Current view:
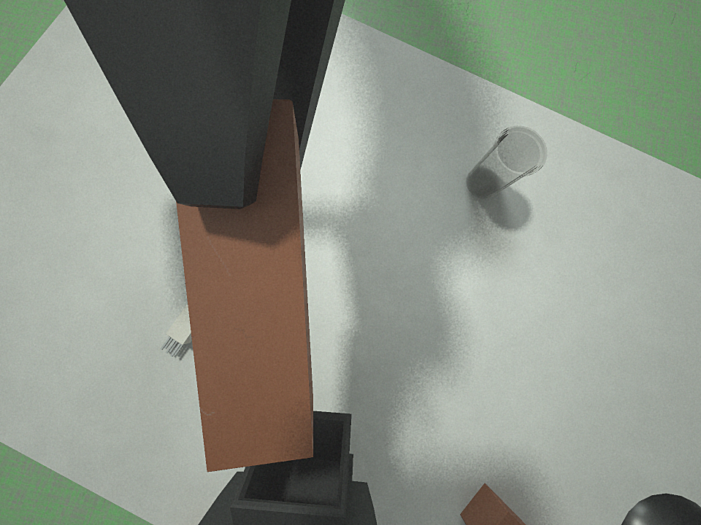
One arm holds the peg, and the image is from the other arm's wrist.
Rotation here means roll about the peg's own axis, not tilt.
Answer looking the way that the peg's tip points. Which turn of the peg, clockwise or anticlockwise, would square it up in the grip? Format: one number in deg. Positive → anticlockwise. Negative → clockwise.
-11

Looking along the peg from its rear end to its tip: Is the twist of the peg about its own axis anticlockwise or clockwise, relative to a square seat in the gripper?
Anticlockwise

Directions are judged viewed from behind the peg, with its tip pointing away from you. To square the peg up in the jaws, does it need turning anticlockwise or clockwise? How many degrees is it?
Clockwise, 11°
